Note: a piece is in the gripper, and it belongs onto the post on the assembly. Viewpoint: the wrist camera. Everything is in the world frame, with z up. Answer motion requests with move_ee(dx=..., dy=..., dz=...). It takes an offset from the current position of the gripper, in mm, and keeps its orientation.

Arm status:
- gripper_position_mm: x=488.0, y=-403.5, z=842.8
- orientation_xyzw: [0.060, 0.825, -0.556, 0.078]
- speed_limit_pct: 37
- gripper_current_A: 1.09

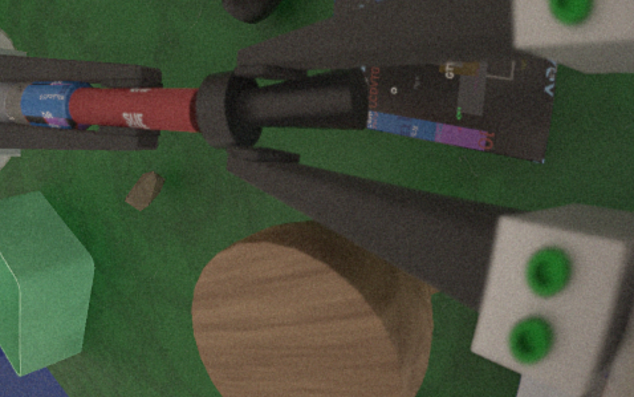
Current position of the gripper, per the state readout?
x=488.0, y=-403.5, z=842.8
